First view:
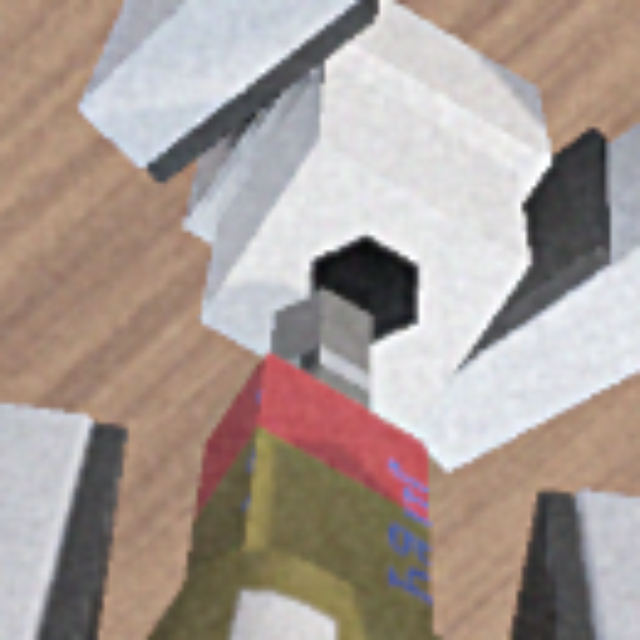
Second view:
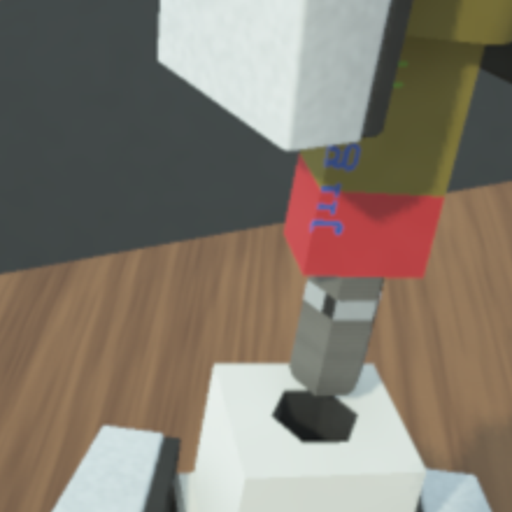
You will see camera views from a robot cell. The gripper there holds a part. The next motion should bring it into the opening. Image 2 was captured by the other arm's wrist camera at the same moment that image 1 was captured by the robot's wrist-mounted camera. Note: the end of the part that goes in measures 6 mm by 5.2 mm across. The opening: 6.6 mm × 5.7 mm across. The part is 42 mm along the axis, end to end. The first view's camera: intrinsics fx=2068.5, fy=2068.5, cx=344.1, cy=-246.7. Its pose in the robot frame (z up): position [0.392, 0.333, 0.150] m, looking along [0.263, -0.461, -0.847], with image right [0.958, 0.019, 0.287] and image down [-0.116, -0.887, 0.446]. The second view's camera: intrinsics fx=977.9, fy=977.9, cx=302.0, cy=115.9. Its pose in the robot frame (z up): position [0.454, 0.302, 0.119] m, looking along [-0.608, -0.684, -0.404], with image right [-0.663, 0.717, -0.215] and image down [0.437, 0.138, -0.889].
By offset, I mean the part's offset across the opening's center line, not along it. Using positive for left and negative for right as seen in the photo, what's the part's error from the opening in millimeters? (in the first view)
+2 mm

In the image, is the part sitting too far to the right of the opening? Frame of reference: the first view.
No

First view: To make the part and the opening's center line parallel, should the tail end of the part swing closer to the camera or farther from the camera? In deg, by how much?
0°

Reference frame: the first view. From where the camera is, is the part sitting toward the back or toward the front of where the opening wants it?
back

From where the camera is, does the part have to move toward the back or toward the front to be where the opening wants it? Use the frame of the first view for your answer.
front
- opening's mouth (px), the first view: (363, 292)
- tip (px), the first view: (322, 331)
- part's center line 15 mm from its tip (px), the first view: (312, 492)
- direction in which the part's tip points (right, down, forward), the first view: [0.02, -0.22, 0.97]
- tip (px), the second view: (324, 377)
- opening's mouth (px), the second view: (315, 415)
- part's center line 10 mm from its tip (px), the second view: (350, 264)
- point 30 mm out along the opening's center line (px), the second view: (403, 34)
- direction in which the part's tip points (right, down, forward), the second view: [-0.18, 0.92, 0.36]
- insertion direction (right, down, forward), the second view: [-0.18, 0.92, 0.36]
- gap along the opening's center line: 2 mm
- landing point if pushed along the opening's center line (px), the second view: (320, 394)
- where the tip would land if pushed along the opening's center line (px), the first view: (323, 317)
